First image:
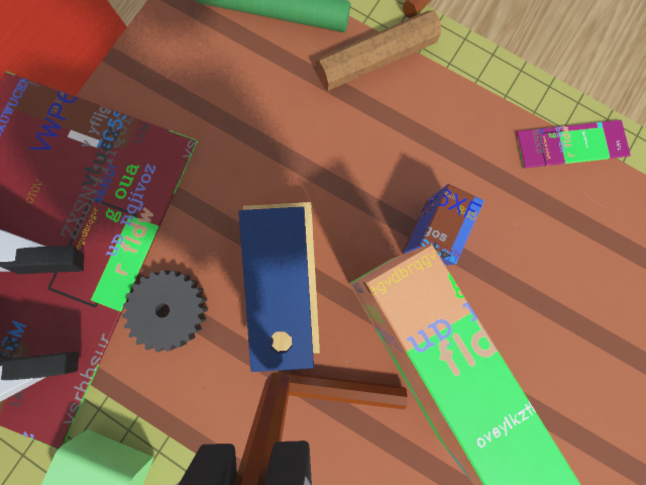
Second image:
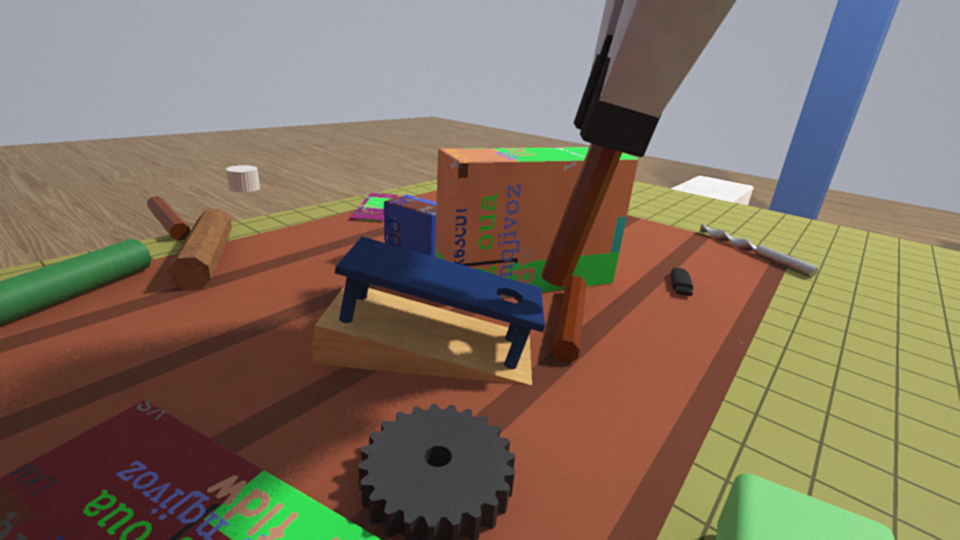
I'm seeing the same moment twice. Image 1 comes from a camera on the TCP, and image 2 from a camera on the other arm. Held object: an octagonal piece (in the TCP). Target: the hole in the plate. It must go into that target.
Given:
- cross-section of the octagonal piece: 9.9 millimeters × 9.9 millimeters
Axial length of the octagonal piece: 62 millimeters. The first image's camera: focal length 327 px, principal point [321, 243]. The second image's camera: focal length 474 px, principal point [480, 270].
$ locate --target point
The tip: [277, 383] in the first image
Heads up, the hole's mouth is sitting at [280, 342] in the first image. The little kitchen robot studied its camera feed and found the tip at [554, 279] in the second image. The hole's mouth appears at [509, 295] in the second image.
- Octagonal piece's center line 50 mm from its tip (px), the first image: [257, 475]
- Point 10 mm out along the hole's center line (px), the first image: [278, 351]
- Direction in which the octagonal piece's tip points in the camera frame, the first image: [-0.02, -0.08, 1.00]
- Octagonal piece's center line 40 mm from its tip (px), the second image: [595, 174]
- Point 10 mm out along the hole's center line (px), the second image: [518, 271]
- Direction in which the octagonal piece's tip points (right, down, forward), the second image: [-0.27, 0.87, 0.41]
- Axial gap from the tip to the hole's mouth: 11.5 mm
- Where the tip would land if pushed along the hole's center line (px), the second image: [544, 306]
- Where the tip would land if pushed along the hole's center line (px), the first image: [280, 370]

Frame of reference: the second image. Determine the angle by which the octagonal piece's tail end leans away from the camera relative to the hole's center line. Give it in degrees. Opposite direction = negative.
0

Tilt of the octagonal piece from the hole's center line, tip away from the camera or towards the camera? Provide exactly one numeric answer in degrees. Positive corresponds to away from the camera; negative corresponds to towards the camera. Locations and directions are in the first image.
0
